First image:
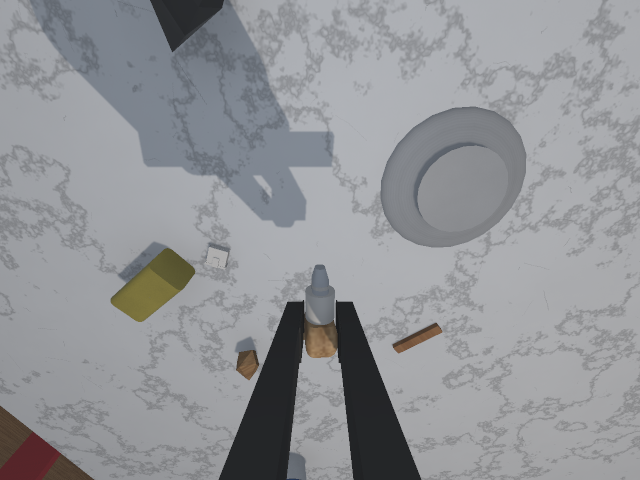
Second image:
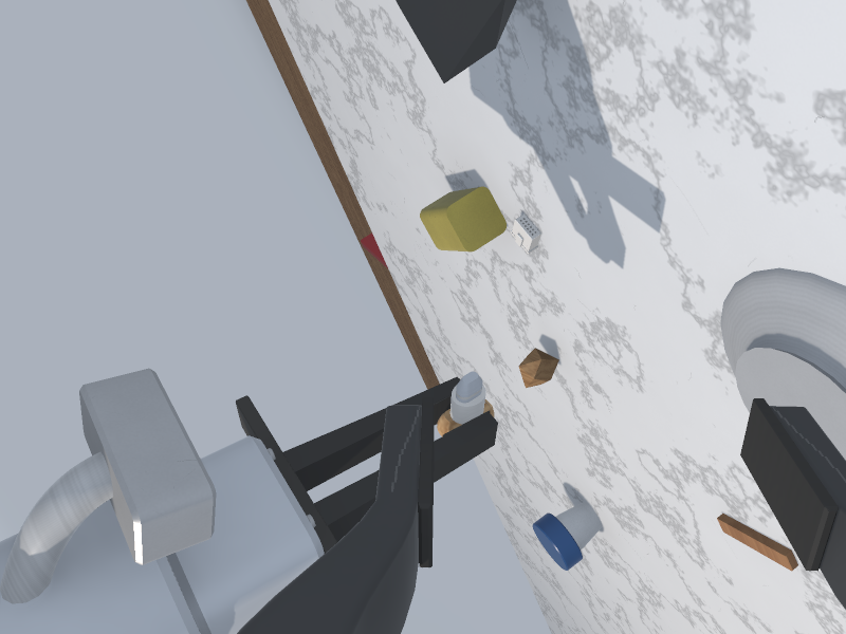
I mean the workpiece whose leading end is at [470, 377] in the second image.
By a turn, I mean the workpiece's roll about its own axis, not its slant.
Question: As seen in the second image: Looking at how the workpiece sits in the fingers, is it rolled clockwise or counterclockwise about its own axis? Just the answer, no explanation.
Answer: Counterclockwise
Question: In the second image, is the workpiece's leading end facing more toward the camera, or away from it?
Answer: Toward
